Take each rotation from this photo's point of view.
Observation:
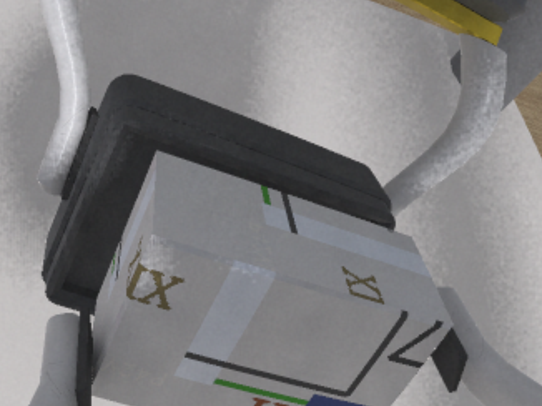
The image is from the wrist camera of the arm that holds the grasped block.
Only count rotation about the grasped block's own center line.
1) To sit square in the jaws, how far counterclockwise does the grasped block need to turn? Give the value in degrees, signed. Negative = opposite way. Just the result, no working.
21
